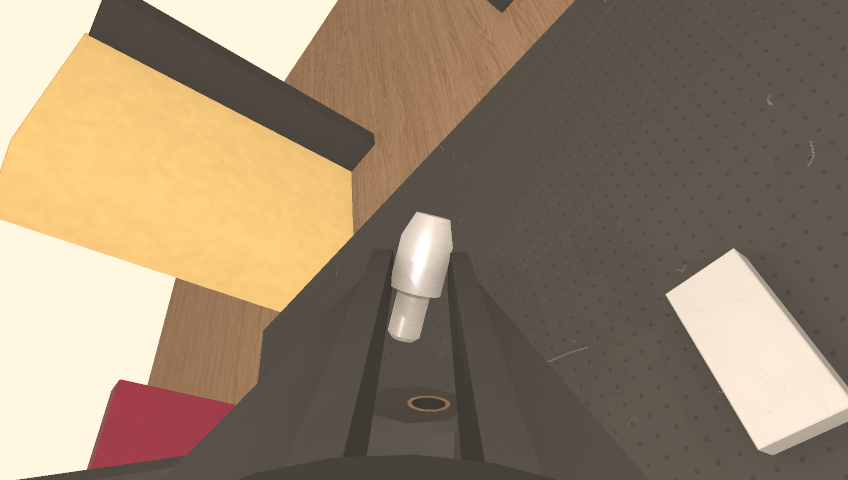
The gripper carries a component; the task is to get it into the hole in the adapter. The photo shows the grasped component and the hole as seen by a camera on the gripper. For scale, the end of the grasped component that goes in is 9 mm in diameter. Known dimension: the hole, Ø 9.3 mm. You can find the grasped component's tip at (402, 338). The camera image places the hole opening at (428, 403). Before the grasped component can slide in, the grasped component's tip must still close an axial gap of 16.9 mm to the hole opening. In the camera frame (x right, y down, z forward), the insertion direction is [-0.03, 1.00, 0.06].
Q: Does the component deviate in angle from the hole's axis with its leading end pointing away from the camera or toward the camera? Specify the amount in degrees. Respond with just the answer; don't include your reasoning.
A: away, 2°
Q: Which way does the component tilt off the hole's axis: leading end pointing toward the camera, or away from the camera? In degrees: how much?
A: away, 2°
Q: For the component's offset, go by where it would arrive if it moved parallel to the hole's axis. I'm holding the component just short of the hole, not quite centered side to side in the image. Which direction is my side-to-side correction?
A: Rightward.
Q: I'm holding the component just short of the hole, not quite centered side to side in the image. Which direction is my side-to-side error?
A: Leftward.
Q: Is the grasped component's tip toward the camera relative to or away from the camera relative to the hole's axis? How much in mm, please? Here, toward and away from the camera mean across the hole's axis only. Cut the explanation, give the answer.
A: away, 3.4 mm
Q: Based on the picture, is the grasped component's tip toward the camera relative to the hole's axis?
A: no
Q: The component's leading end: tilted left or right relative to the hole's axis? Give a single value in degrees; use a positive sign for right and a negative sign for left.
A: -12
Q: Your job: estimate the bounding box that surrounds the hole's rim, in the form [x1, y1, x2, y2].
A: [411, 397, 445, 409]
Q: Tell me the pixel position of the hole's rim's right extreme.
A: (445, 403)
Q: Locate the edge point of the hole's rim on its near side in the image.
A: (428, 409)
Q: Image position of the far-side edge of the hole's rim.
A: (428, 397)
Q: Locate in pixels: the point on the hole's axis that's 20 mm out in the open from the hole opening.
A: (431, 330)
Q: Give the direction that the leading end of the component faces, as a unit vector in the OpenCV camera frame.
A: [-0.24, 0.97, 0.09]
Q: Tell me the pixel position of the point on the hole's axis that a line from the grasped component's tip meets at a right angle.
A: (430, 342)
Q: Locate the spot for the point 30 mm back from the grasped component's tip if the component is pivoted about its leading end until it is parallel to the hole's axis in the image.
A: (405, 229)
